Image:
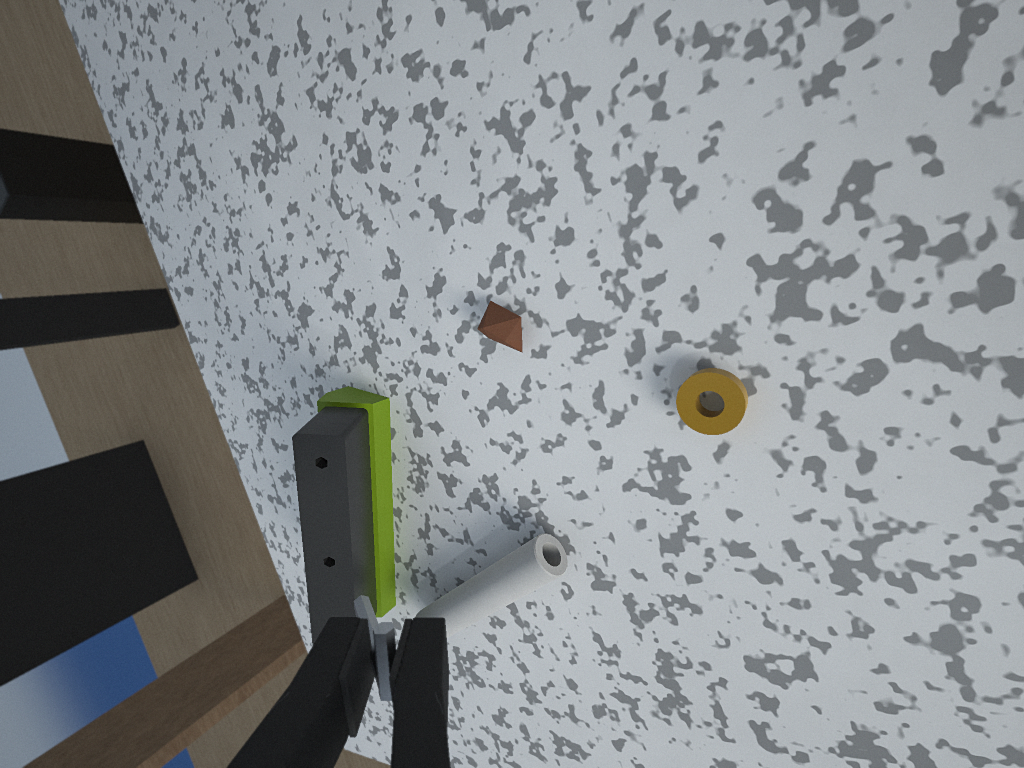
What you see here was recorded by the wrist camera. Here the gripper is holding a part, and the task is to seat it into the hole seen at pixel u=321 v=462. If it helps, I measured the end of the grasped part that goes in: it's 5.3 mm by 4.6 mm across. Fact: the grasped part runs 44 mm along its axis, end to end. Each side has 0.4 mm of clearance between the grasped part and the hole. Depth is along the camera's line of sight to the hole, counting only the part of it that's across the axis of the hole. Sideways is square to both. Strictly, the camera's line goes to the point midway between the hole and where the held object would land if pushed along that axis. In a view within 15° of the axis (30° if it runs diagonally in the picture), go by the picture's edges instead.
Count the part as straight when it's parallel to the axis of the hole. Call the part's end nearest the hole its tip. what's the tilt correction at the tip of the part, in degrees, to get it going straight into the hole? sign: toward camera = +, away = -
+26°
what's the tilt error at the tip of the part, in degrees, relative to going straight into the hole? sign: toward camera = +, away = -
-26°
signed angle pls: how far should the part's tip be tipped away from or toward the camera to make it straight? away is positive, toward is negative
-26°
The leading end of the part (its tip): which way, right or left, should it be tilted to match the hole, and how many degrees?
Right, 16°
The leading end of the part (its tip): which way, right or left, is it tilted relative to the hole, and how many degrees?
Left, 16°
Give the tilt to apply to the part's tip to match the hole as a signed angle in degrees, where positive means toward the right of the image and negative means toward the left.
+16°
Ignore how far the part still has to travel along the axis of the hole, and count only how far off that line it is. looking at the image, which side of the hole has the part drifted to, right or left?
right
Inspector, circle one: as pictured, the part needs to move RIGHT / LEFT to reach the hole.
Left
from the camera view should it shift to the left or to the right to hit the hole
to the left
